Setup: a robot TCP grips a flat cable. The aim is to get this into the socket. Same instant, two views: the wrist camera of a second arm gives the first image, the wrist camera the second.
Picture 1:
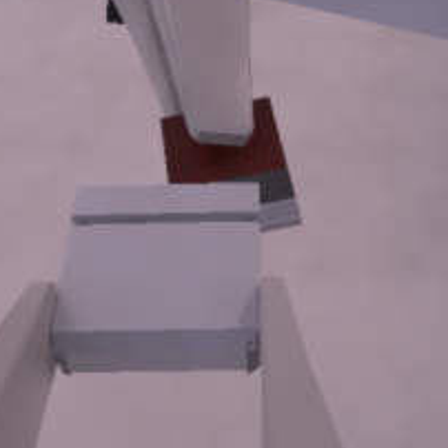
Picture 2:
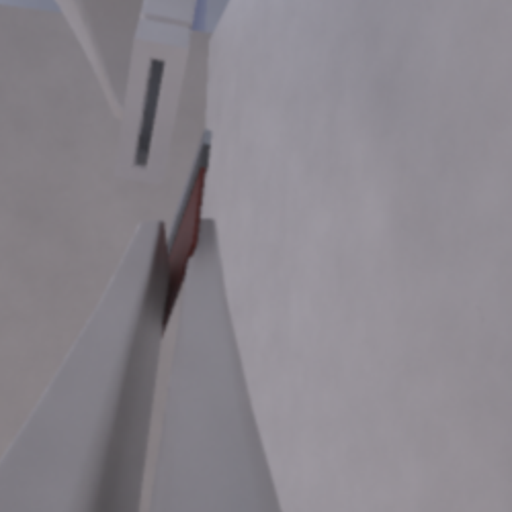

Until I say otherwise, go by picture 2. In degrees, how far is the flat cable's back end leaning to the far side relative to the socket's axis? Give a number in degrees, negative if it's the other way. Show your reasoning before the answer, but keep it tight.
Leading end at (190, 181)
20 mm back along its center line: (177, 268)
If it were straight, that would be at (177, 287)
The difference has a component of 17.3 px to the near side
At about 5.91 px/mm, that's 17.3 / 5.91 = 2.9 mm
Its back end leans asin(2.9 / 20) = 8° that way, so its leading end points to the far side
So: -8
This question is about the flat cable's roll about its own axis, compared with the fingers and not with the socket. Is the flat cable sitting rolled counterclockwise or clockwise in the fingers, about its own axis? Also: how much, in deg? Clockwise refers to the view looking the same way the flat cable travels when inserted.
22 degrees clockwise
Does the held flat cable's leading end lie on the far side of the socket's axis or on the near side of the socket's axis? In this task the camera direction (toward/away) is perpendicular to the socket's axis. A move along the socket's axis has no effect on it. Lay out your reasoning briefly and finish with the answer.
Picture 2: leading end at (190, 181), socket at (149, 116)
Picture 1: leading end at (239, 234), socket at (169, 204)
Let g be the gap along the axis, d the offset away from picture 2's camera, and s the offset to the right in picture 2
s ≈ 6.8 mm
In picture 2 it looks 7.5 mm out along the axis: 0.58 g + 0.81 d - 0.04 s = 7.5
In picture 1 it looks 9.3 mm across the axis (right is positive): 0.99 d + 0.12 s = 9.3
Solving: g = 1.4 mm, d = 8.6 mm
So: Far side
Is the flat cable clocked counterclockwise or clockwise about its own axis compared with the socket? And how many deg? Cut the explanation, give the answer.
6 degrees clockwise
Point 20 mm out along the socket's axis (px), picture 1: (178, 104)
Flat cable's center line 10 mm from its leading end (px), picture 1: (229, 182)
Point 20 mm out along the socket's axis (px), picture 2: (128, 218)
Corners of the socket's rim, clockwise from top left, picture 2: (152, 59), (165, 62), (146, 168), (134, 166)
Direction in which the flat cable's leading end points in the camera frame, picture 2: [0.02, -0.53, 0.85]
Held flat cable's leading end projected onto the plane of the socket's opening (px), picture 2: (191, 174)
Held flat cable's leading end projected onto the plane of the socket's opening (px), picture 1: (239, 242)
